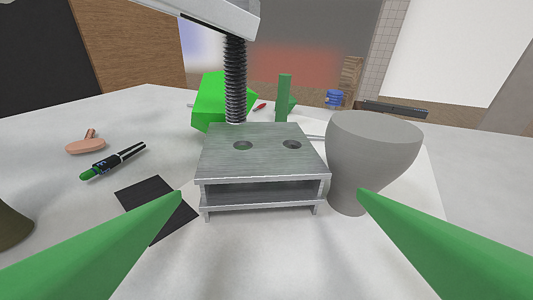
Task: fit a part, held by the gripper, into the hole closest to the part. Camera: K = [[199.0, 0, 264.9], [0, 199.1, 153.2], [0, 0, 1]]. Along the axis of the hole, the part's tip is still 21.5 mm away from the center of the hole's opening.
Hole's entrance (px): [242, 145]
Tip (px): [236, 121]
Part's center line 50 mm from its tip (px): [235, 45]
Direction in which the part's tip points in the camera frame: [-0.07, 0.85, 0.52]
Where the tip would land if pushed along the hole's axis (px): [236, 146]
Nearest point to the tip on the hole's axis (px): [242, 120]
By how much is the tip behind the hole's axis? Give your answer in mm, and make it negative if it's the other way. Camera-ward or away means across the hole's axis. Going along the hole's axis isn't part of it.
-1.9
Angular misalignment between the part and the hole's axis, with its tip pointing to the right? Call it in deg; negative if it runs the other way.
-1
